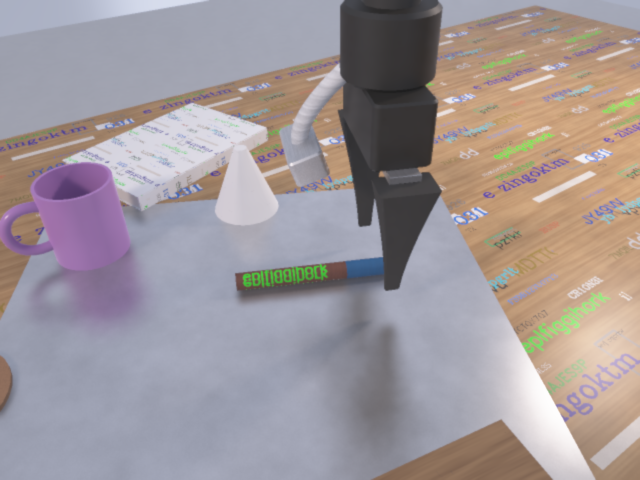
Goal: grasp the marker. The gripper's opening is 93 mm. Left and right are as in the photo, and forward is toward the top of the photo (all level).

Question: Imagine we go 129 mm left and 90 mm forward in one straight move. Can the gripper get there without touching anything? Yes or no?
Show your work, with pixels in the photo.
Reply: Path of the gripper's tip: (377, 255) to (245, 203)
Height above the table: 22 mm to 22 mm
After 114 mm, a finger hits the cone at (267, 190).
Answer: No
